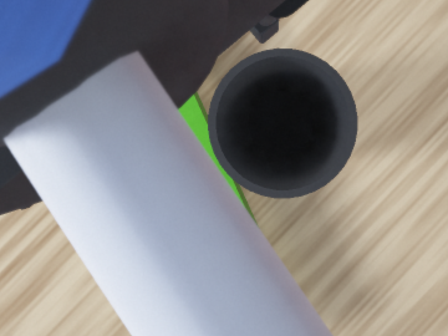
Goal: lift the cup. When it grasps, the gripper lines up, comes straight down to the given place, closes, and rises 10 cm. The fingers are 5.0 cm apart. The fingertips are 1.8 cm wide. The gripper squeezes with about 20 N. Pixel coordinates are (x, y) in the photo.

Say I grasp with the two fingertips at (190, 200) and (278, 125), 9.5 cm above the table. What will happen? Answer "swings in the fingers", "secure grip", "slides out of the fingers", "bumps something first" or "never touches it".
secure grip
